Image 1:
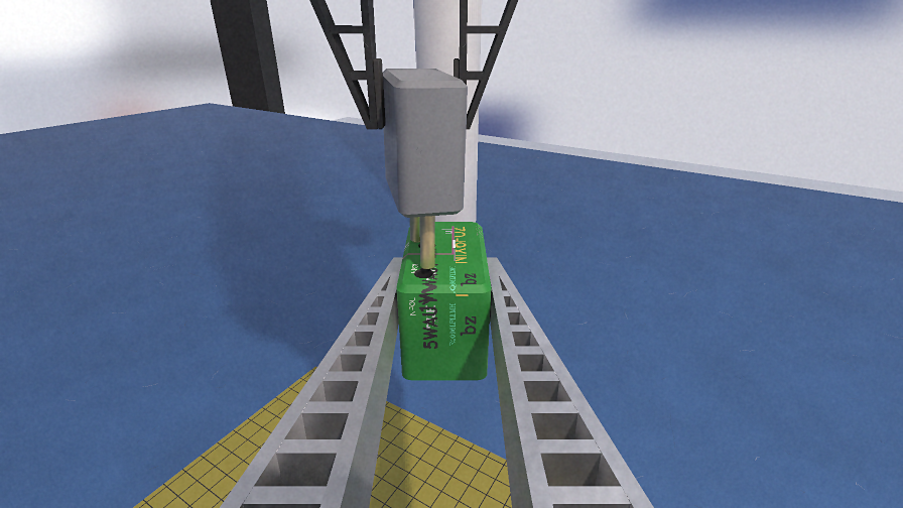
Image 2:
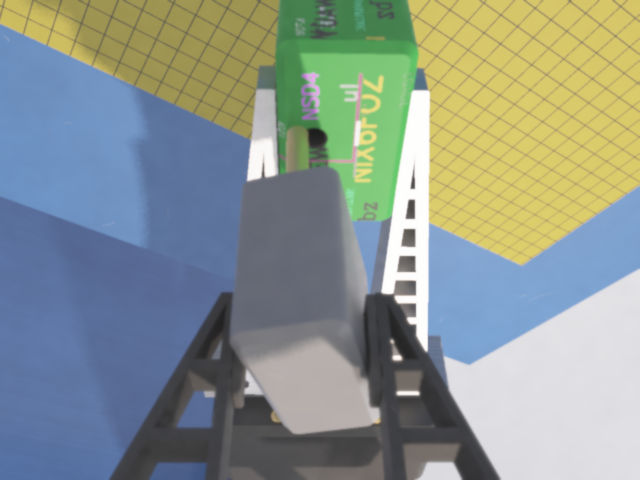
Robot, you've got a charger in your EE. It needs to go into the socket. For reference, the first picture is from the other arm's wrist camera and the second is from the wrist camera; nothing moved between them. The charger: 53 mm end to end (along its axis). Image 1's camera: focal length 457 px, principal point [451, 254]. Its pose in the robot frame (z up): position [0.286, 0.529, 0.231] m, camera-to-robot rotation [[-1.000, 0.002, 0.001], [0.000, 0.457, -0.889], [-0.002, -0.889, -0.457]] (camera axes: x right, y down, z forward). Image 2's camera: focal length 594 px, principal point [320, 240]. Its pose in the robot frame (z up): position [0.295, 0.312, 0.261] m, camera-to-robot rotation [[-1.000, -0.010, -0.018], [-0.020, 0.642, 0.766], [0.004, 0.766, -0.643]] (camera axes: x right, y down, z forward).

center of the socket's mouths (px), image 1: [425, 258]
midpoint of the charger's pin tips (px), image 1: [421, 252]
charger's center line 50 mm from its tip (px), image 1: [420, 85]
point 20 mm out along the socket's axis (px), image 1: [423, 197]
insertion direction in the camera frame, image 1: [0.00, 0.89, 0.45]
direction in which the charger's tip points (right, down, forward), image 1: [-0.02, 0.89, 0.45]
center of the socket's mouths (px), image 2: [313, 171]
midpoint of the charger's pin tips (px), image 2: [308, 165]
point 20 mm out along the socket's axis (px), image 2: [313, 240]
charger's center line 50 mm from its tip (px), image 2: [312, 374]
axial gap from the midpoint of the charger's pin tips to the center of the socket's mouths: 0.8 mm
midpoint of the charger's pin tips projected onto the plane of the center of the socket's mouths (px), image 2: [308, 163]
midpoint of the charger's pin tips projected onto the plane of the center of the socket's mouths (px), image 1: [421, 255]

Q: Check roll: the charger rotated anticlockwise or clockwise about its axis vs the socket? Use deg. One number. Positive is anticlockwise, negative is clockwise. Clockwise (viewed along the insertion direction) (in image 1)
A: 14

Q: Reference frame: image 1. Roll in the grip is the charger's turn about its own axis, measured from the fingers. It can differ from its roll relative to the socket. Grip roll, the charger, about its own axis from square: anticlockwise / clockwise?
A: anticlockwise

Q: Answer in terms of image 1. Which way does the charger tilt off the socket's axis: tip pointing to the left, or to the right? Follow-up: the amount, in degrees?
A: left, 1°

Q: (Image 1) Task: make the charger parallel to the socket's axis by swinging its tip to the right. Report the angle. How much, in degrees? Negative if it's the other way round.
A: 1

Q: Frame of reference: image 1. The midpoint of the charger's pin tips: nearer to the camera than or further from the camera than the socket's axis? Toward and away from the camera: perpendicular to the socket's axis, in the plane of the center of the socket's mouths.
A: further

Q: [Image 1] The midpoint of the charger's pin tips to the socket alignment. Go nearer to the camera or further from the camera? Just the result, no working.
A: nearer

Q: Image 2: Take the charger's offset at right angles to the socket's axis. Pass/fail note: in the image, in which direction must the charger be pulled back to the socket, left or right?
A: Right

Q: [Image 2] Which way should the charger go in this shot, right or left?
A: It should go right.
